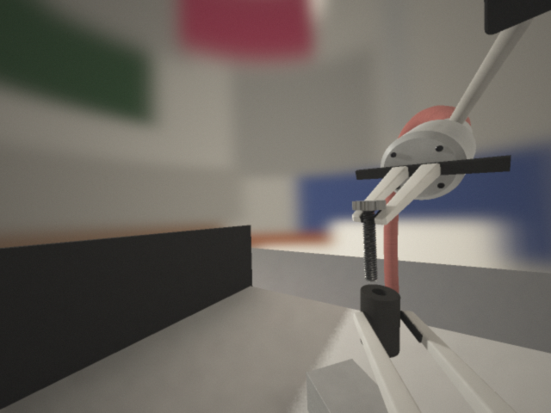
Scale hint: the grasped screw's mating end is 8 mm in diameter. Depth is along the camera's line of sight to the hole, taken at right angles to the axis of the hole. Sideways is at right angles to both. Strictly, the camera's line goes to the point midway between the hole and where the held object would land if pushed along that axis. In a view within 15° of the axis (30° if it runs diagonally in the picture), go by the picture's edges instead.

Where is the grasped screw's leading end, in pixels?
(370, 279)

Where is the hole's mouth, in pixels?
(379, 291)

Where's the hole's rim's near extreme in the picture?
(379, 295)

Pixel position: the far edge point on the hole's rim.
(379, 288)

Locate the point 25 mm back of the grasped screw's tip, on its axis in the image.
(369, 240)

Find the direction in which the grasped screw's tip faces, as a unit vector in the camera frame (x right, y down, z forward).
[0.04, 1.00, 0.03]

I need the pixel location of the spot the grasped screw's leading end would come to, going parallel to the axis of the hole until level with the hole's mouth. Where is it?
(370, 290)

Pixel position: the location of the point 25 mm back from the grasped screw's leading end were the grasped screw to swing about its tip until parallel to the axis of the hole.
(371, 240)

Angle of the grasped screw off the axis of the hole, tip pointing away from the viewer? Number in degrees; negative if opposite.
-1

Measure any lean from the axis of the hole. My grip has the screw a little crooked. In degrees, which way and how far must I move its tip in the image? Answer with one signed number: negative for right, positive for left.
2°

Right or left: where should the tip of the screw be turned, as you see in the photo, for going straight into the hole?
left
